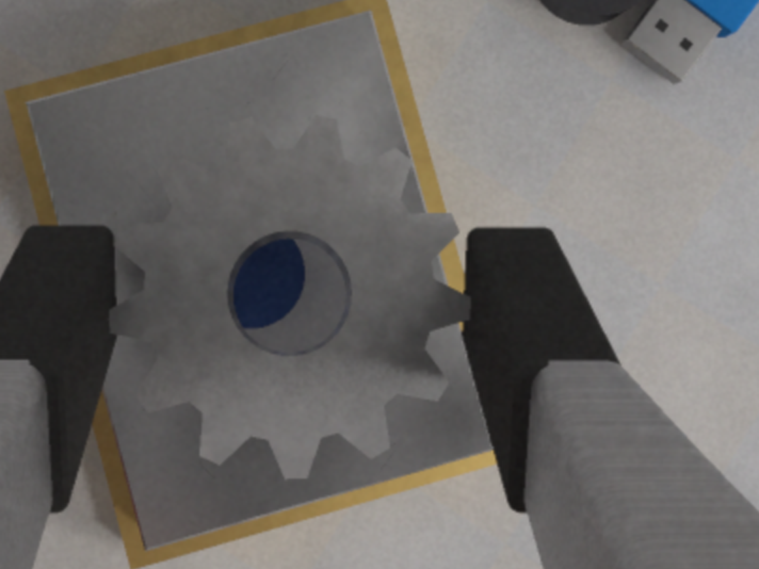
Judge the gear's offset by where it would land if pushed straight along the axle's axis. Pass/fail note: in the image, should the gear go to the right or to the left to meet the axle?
To the left
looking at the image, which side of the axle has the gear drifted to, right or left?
right
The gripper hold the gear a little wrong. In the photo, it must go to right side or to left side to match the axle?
Left side
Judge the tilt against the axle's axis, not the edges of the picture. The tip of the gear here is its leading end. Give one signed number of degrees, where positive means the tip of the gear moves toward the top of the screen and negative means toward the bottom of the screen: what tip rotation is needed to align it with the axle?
3
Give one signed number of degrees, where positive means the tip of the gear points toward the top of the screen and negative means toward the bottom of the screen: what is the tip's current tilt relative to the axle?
-3
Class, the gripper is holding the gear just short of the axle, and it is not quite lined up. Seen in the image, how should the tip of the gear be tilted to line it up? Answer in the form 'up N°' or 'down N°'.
up 3°
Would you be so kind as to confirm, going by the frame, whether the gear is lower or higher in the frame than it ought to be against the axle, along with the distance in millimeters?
Lower, 3 mm
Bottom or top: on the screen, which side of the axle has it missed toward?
bottom
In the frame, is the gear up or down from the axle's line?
It's down from the line in the frame.
